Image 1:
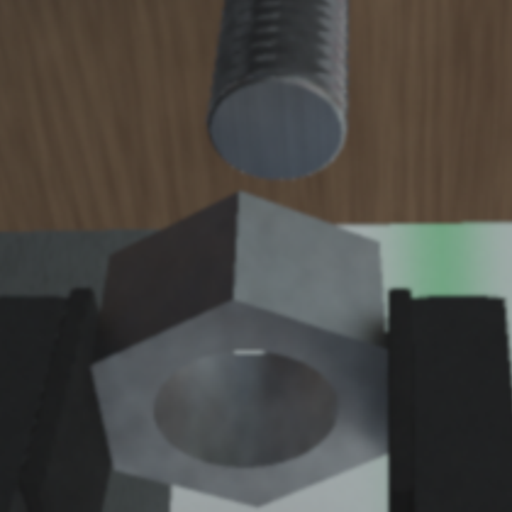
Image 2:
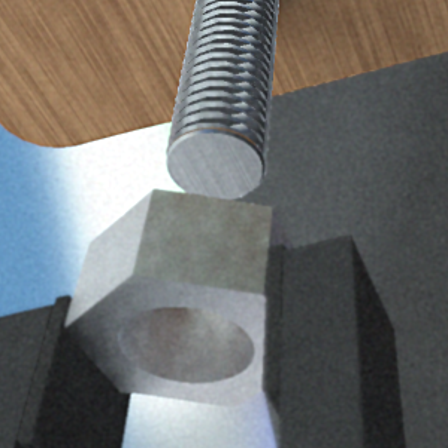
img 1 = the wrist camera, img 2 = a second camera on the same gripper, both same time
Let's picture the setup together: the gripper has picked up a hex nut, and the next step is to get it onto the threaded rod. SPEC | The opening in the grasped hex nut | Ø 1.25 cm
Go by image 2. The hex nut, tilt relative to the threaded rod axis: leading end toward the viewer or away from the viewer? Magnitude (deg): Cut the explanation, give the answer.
toward, 3°

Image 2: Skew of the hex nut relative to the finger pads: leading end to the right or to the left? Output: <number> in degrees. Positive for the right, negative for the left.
+4

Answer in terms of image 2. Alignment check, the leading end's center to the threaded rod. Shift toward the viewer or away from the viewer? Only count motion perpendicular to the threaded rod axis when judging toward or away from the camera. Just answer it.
away

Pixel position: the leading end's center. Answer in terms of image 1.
[250, 298]

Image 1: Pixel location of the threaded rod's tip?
[276, 132]

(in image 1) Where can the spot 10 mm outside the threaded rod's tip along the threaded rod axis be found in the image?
[270, 218]

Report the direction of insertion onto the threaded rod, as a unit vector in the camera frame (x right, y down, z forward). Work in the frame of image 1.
[-0.02, -0.61, 0.79]

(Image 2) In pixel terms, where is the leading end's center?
[201, 257]

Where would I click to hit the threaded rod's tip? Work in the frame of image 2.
[215, 168]

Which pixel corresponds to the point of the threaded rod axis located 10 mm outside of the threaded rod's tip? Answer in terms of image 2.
[206, 233]

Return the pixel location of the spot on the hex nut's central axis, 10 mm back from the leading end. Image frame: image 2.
[186, 345]

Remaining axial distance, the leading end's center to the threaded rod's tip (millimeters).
15.8 mm

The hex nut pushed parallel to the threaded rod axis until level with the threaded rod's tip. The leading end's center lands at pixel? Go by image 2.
[216, 150]

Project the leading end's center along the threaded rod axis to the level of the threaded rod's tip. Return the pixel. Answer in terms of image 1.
[263, 154]
